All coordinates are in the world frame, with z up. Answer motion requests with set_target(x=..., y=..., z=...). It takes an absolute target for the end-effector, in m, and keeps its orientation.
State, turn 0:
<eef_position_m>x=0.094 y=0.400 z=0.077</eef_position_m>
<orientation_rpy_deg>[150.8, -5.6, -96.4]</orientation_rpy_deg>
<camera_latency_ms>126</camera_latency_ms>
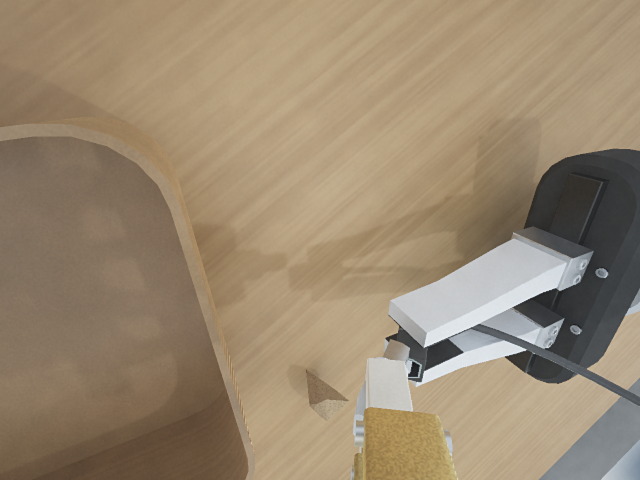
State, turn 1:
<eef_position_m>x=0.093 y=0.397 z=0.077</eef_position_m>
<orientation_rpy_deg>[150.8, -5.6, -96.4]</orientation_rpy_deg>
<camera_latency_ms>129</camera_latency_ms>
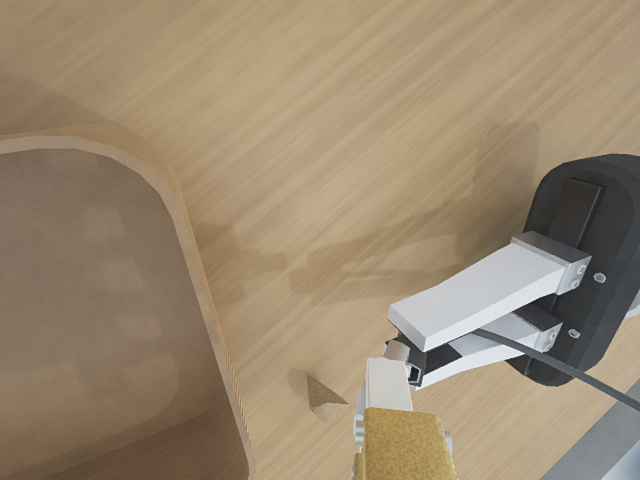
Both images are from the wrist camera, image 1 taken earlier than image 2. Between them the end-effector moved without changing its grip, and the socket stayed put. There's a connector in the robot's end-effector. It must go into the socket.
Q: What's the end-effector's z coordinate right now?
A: 0.077 m
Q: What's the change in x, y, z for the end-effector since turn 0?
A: x=-0.001 y=-0.003 z=0.000
